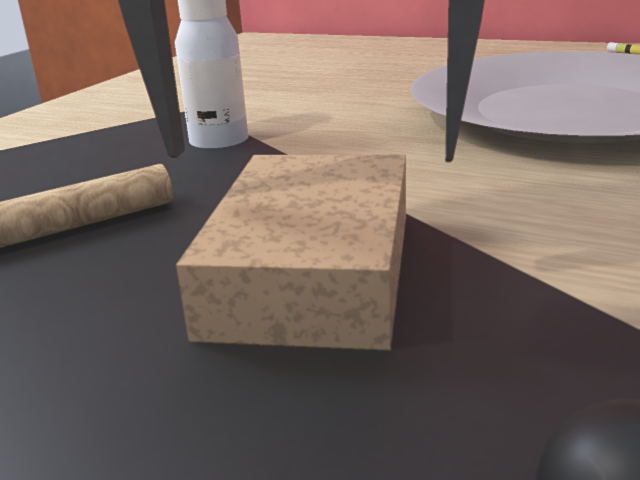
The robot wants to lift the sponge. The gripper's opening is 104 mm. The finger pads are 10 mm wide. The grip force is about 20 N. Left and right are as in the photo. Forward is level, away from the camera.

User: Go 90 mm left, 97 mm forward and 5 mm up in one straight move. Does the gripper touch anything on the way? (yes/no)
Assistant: no
